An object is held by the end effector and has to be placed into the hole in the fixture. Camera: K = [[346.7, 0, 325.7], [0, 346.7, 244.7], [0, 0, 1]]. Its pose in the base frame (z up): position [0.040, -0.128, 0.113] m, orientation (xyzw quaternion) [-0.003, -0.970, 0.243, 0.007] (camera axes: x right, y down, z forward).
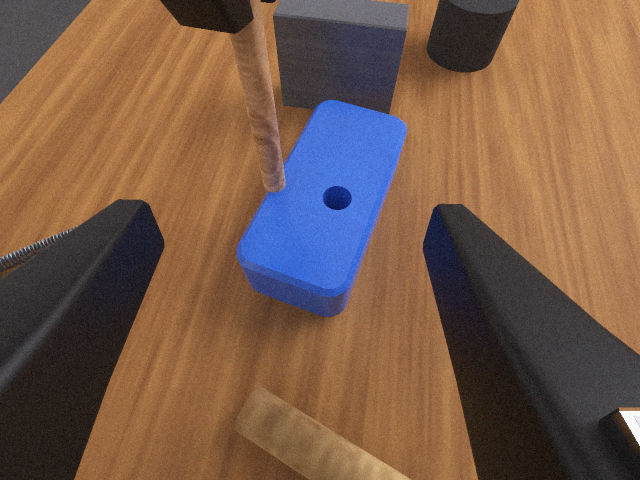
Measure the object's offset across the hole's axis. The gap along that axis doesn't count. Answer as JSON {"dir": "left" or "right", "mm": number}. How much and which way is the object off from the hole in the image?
{"dir": "left", "mm": 19.9}

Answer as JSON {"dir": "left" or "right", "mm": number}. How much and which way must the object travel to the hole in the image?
{"dir": "right", "mm": 19.9}

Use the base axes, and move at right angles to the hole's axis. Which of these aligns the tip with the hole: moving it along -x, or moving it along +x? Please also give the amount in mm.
20.3 mm -x

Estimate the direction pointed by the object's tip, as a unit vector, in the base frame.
[0.00, 0.01, -1.00]

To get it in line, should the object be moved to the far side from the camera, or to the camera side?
To the camera side, 6.9 mm.

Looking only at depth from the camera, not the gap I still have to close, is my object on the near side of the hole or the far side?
It's on the far side.

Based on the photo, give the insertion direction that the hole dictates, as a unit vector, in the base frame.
[0.00, 0.00, -1.00]

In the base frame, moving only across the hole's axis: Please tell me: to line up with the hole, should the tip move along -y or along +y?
+y

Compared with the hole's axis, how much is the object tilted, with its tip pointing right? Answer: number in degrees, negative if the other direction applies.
0

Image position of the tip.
[274, 183]

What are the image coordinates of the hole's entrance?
[337, 197]

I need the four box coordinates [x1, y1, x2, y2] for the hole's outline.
[322, 186, 351, 210]

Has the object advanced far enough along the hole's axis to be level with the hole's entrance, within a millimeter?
yes

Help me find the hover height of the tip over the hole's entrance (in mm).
0.2

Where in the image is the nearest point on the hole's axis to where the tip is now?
[337, 197]

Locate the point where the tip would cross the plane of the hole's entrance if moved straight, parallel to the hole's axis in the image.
[274, 184]
